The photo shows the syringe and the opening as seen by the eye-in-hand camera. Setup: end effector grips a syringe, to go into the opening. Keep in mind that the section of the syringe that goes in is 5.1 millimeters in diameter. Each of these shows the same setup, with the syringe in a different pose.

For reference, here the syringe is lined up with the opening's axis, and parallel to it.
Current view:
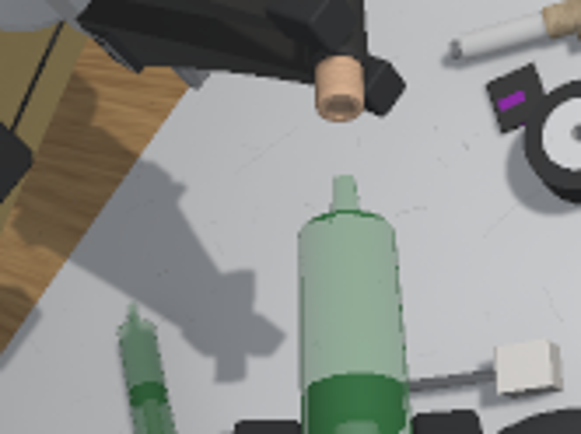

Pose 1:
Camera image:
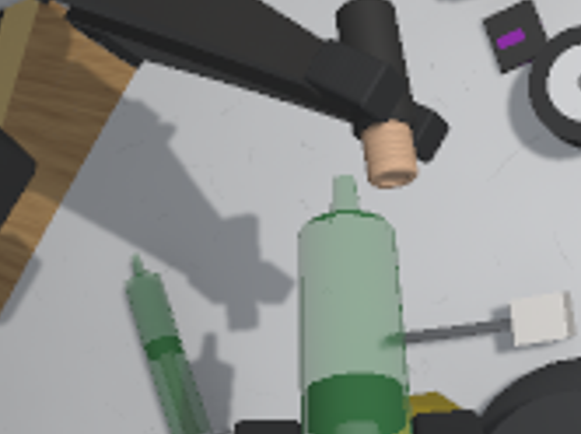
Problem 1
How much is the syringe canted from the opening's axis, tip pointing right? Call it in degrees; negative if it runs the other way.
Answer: 3.7
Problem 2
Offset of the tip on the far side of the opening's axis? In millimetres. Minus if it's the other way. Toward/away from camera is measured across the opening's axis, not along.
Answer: -4
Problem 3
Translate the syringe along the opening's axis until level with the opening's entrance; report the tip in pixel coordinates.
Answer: (343, 177)
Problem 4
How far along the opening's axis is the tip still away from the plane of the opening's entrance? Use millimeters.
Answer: 1 mm

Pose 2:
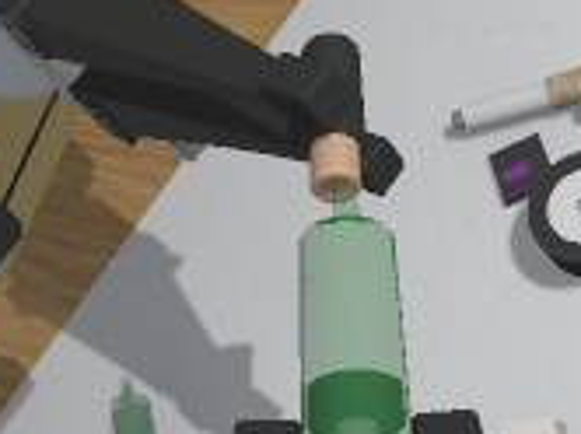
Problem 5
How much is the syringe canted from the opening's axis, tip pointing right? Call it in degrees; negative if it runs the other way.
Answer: 0.0
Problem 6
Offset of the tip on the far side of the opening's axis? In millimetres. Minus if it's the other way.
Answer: 0
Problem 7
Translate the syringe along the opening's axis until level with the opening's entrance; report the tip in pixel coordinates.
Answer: (344, 187)
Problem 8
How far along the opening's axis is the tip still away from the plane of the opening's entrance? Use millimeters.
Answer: 1 mm

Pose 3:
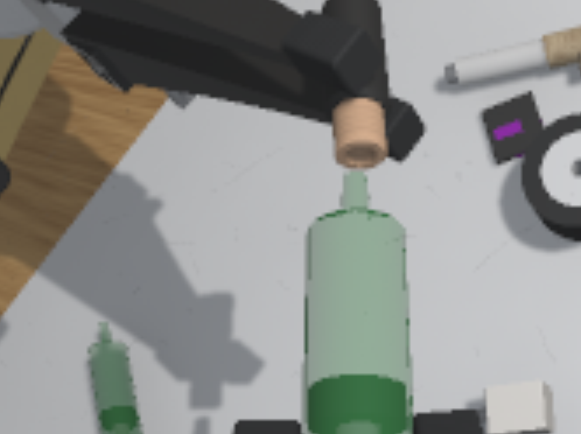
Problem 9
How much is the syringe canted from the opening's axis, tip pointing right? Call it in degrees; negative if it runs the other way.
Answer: 2.2
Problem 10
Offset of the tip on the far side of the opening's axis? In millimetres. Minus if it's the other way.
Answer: 3
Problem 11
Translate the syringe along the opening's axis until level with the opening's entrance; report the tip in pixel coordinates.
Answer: (354, 165)
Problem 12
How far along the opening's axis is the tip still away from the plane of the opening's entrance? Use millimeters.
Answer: 3 mm

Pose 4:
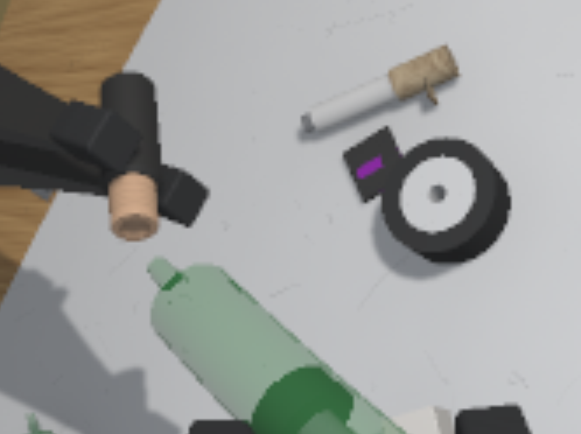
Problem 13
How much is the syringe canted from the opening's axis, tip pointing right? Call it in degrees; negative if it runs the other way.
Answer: -26.5
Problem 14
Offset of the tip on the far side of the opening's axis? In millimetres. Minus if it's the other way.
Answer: 1
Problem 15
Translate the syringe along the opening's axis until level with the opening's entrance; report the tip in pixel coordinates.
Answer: (153, 230)
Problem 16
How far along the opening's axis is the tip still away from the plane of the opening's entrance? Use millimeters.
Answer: 8 mm

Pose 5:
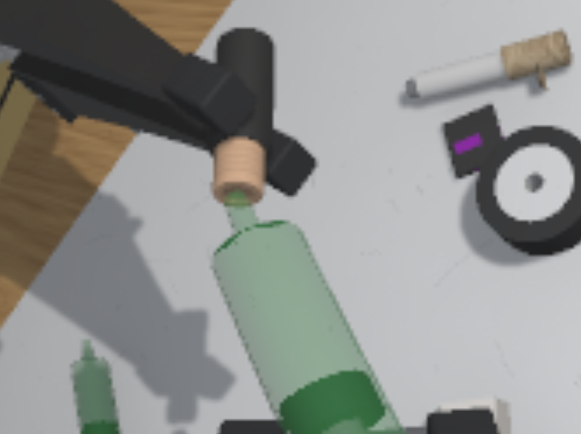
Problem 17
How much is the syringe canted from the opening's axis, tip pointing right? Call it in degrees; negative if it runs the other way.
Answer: -21.5
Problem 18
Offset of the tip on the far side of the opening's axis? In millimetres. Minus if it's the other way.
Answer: -3
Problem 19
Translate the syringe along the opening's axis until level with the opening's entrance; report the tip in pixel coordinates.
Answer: (235, 185)
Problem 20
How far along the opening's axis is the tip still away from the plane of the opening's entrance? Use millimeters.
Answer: 3 mm
